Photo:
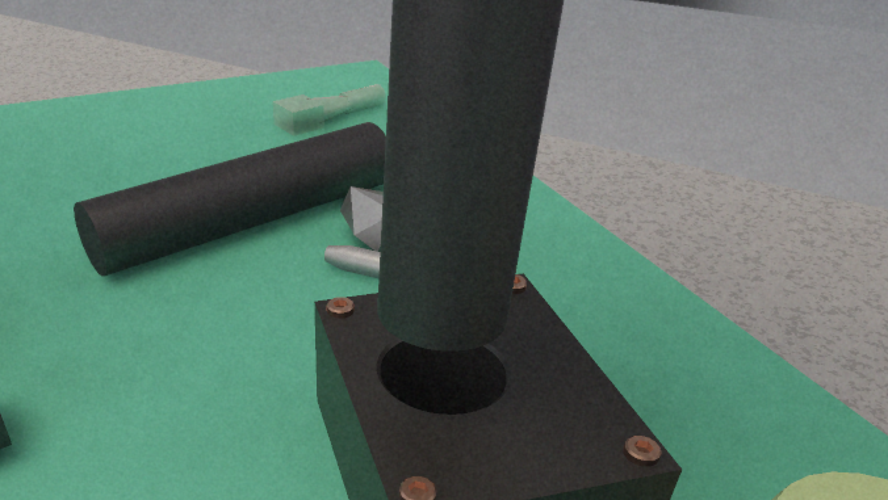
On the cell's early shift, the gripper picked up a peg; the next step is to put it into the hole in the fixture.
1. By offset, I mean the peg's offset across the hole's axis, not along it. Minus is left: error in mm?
-1.5 mm

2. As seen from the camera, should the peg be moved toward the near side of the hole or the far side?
far
